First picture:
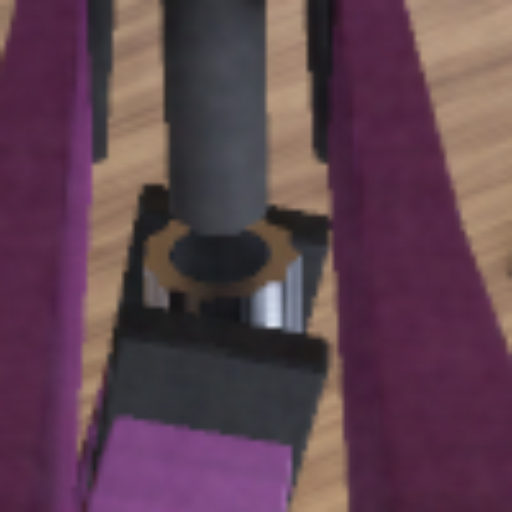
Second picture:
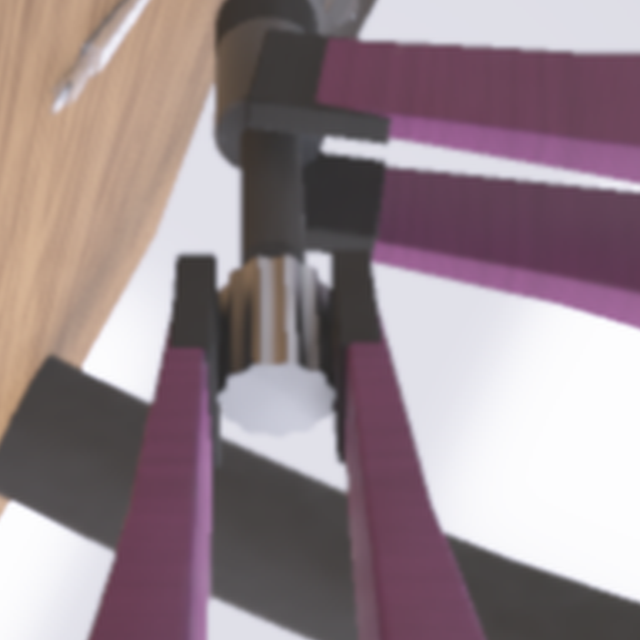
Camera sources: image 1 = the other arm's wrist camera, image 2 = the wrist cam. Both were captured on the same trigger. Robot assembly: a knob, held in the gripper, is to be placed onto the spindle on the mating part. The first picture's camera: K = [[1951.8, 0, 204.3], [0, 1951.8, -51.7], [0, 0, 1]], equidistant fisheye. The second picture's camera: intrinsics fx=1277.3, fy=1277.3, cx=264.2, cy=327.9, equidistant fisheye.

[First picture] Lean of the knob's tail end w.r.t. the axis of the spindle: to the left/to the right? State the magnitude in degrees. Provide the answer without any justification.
0°
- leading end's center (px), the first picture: (220, 253)
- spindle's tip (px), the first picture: (218, 215)
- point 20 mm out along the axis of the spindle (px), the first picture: (223, 388)
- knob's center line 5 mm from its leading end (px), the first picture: (221, 298)
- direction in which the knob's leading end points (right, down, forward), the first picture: [-0.03, -0.89, -0.45]
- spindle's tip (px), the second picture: (273, 271)
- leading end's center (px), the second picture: (274, 294)
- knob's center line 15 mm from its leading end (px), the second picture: (276, 385)
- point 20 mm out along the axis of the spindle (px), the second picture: (276, 391)
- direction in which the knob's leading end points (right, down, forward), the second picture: [-0.01, -0.74, 0.67]
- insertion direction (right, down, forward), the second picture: [-0.01, -0.74, 0.67]
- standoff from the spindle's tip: 4.2 mm
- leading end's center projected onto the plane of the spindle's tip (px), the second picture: (273, 271)
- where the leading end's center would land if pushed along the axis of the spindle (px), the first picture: (218, 215)
